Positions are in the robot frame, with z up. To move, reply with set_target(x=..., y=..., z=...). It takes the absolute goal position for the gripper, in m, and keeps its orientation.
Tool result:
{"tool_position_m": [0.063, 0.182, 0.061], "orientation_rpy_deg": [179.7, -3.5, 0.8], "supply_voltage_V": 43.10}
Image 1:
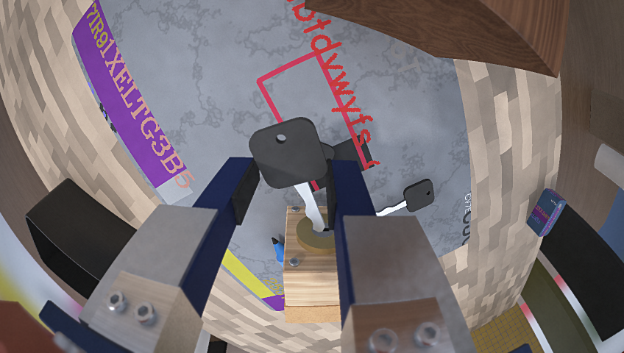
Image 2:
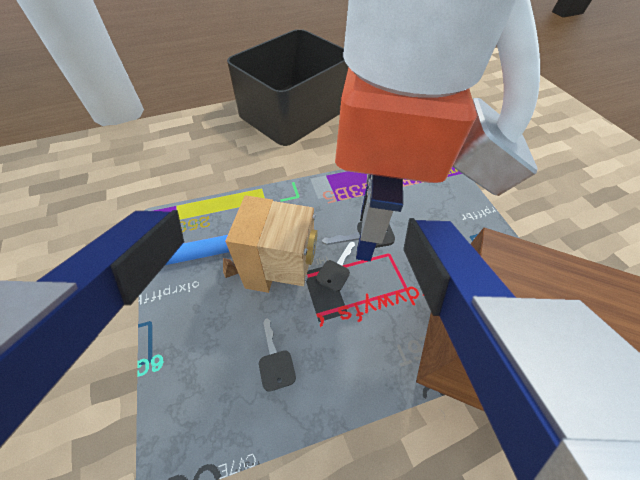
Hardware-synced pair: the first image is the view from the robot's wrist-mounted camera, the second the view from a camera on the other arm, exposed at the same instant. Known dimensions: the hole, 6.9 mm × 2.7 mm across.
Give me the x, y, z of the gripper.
[0.063, 0.182, 0.061]
